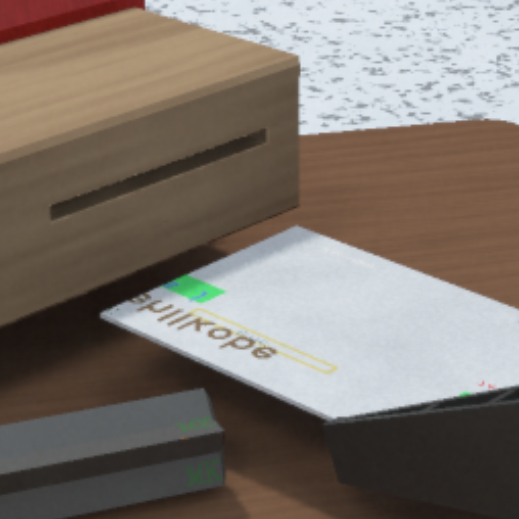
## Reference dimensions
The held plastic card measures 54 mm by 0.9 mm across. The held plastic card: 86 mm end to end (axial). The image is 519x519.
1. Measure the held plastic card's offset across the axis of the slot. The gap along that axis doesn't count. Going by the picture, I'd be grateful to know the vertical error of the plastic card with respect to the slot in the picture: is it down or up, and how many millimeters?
Down, 14.4 mm
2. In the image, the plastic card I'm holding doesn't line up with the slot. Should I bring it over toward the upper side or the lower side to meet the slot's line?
upper
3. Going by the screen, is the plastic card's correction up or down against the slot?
The correction is up on the screen.
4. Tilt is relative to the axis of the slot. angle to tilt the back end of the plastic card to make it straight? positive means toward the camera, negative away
+3°
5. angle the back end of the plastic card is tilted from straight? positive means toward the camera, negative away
-3°
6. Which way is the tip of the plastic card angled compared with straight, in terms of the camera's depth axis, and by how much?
Toward the camera, 3°
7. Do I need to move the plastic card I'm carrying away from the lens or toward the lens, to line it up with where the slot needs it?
I need to move it toward the lens.
